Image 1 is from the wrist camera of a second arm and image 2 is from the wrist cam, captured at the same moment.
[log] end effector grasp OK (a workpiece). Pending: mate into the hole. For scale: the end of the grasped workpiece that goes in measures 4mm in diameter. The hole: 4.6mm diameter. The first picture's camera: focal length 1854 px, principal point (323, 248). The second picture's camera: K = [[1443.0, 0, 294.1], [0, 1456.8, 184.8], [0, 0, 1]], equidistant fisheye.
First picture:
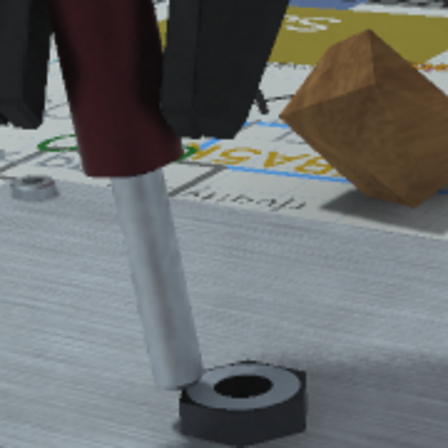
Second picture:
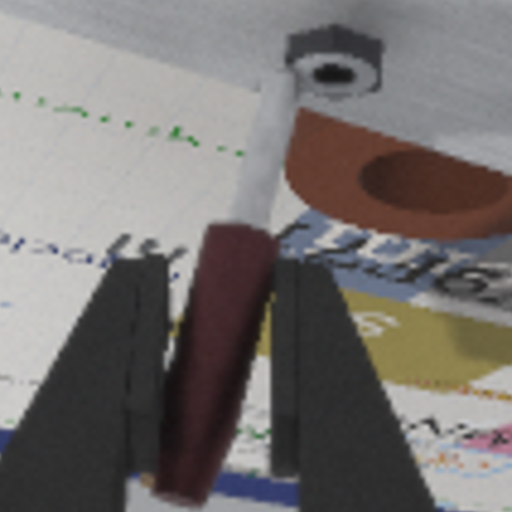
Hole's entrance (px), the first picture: (243, 386)
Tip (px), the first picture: (180, 383)
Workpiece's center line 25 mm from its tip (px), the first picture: (114, 70)
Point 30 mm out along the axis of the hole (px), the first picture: (223, 2)
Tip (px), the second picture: (285, 74)
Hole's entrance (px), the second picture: (333, 74)
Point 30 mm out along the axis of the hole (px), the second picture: (310, 364)
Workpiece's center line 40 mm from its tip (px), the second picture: (187, 460)
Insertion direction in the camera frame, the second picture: [0.08, -0.91, 0.41]
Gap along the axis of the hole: 0.3 mm
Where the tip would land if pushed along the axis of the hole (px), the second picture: (285, 71)
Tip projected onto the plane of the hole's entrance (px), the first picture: (180, 387)

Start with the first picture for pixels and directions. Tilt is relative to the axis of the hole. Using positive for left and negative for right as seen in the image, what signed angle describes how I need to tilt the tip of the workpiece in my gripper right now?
8°

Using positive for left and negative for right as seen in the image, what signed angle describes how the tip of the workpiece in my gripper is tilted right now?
-8°

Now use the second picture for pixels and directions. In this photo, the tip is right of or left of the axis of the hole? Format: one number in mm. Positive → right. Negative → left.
-4.8

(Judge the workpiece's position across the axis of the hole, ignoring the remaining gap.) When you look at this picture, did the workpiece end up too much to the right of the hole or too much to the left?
left
